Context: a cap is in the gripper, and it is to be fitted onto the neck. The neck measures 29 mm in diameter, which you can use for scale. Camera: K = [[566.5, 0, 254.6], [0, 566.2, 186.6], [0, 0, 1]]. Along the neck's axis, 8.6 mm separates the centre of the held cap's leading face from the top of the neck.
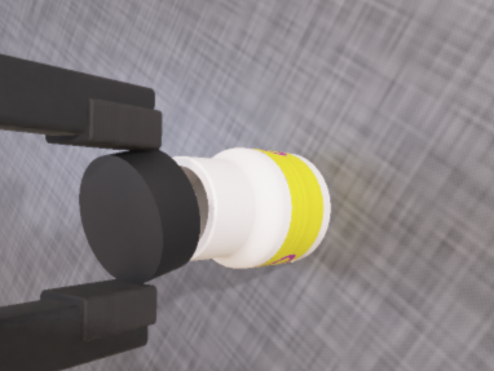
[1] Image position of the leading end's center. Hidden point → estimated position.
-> (156, 209)
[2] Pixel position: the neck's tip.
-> (177, 208)
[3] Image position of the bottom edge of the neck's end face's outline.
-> (177, 259)
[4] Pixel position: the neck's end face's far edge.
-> (144, 209)
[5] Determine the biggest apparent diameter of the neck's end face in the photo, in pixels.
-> 101
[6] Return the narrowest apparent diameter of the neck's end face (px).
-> 70
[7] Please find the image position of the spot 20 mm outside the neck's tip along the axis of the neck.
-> (117, 209)
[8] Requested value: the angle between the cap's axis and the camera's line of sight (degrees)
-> 52
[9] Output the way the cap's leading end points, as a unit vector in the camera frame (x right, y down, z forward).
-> [0.64, -0.21, 0.74]
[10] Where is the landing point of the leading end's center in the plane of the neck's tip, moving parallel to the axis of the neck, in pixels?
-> (181, 208)
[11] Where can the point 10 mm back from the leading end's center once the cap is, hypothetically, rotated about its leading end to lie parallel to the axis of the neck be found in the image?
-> (125, 209)
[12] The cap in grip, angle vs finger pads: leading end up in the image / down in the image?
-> up
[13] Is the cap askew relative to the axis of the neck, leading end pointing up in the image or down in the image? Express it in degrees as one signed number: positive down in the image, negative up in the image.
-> -13
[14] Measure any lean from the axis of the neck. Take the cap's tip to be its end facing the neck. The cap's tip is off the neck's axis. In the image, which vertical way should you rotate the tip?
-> Down
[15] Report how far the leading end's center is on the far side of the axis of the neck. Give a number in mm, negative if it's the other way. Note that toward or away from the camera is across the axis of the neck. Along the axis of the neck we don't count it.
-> -1.4
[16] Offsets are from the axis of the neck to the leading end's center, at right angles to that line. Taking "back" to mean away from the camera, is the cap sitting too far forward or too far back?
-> too far forward
